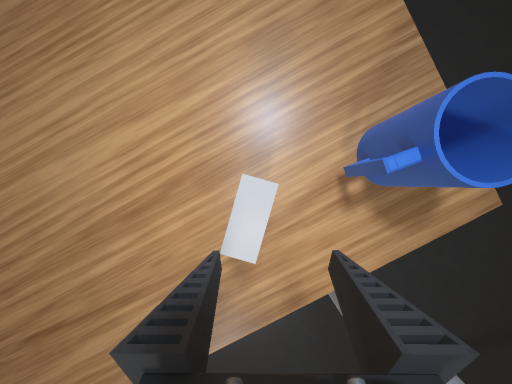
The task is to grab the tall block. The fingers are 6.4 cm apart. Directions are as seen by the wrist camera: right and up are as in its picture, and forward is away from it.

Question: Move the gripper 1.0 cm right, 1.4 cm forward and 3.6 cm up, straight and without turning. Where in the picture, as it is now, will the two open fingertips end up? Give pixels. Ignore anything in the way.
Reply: (240, 198) and (336, 197)

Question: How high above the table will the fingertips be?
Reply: 10.8 cm

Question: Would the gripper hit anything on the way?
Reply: Yes.

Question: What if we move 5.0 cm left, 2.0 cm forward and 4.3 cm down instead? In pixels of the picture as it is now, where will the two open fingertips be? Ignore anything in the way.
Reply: (154, 311) and (246, 311)

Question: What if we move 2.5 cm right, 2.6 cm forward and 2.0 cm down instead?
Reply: (261, 274) and (349, 274)

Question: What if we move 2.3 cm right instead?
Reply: (259, 260) and (368, 259)

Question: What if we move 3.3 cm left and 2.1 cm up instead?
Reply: (164, 224) and (273, 223)
